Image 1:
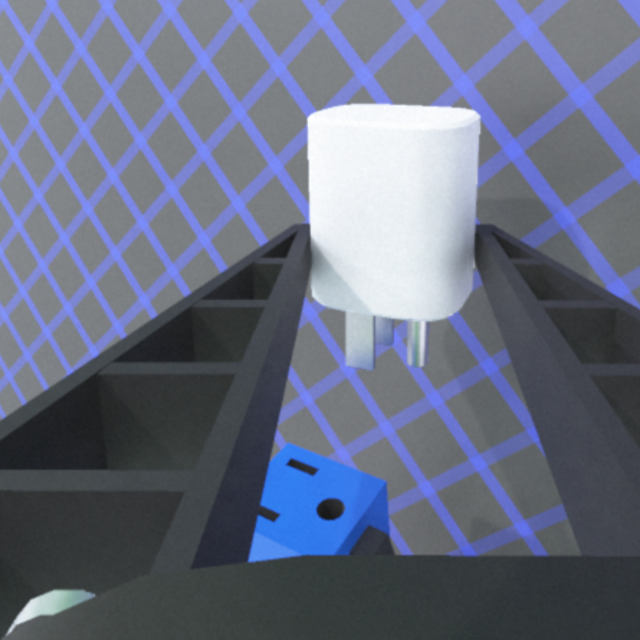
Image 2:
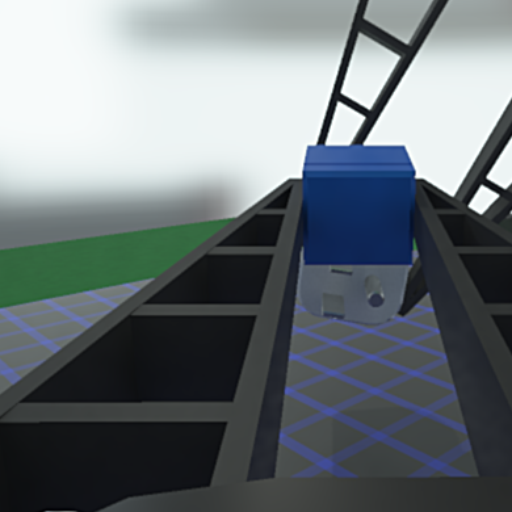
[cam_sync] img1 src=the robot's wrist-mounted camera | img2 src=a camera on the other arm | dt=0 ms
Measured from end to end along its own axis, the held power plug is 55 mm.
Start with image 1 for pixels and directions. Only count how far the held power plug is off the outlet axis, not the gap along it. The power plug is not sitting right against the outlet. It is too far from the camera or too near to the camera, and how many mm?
Too far from the camera, by 28 mm.
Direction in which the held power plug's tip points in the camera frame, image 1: [0.00, 0.97, 0.26]
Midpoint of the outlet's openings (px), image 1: (304, 497)
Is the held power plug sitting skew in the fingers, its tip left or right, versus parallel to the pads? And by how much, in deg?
0 deg
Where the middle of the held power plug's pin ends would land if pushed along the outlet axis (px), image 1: (394, 393)
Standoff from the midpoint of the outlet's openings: 9 mm
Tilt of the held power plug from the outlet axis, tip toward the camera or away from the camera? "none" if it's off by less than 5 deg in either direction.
Toward
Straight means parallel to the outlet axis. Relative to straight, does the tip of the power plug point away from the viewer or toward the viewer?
toward
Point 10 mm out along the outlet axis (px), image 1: (299, 456)
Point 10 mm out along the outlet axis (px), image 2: (354, 175)
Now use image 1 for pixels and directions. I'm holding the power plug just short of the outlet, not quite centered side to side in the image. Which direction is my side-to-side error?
Rightward.
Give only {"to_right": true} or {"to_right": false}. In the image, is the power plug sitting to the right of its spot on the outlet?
{"to_right": true}
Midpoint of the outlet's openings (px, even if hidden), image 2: (355, 186)
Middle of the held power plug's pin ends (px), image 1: (392, 359)
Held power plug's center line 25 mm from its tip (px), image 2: (351, 270)
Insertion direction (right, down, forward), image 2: [0.01, 0.27, -0.96]
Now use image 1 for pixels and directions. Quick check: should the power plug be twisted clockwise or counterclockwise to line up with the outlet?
clockwise
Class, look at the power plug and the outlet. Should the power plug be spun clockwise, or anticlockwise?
clockwise
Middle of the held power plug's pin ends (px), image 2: (355, 296)
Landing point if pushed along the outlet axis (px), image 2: (356, 313)
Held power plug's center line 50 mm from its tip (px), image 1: (394, 137)
